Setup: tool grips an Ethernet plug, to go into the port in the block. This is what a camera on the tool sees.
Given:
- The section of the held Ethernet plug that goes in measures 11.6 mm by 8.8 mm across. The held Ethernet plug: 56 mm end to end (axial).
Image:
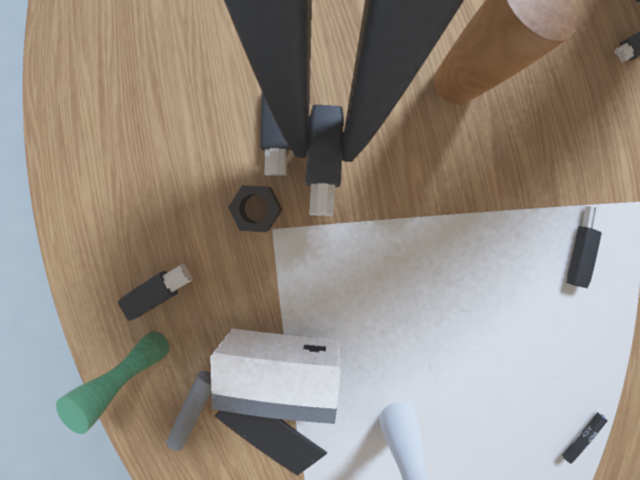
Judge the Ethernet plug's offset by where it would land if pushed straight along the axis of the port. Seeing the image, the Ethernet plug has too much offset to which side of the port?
The left
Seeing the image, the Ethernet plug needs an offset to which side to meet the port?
The right
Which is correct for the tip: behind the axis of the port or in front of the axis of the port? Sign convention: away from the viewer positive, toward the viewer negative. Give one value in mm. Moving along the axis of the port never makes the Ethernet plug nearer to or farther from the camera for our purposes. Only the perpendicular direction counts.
-6
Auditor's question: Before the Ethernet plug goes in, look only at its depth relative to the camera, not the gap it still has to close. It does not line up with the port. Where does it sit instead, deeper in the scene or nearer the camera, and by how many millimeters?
Nearer the camera, 6 mm
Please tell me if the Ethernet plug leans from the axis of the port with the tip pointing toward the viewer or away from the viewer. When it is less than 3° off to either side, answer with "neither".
toward
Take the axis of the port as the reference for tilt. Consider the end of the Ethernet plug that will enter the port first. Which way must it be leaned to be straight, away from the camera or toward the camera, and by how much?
Away from the camera, 7.1°
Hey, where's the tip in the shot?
x=321, y=215
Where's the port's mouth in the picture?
x=314, y=347
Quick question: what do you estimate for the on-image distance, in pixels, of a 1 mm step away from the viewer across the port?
0.7
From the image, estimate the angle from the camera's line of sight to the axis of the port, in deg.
66.4°
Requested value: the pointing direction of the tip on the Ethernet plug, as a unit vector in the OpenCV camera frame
[-0.06, 1.00, -0.02]
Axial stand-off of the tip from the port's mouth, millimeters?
72 mm
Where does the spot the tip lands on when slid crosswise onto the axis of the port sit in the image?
x=325, y=214
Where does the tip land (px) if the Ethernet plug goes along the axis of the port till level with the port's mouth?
x=310, y=351
